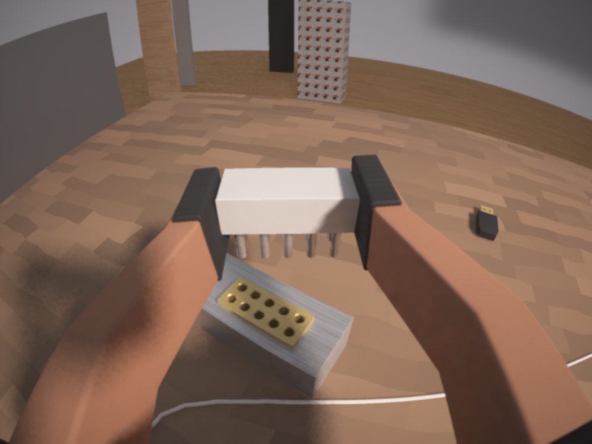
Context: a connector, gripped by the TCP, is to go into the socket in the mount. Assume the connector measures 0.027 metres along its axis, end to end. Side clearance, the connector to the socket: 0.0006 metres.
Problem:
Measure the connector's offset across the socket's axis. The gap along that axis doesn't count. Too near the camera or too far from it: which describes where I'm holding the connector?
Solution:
Too near the camera.
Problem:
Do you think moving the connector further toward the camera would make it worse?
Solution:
Yes
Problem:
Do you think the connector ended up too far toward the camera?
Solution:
Yes
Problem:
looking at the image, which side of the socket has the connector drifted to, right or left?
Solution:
right
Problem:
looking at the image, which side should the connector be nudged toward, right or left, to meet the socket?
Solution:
left
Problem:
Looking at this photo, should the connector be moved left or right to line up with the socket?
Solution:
It should be moved left.
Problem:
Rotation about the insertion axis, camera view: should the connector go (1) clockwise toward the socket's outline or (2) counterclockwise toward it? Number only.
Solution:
1
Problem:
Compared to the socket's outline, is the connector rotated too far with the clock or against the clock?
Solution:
against
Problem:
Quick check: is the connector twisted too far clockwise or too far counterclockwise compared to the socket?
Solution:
counterclockwise
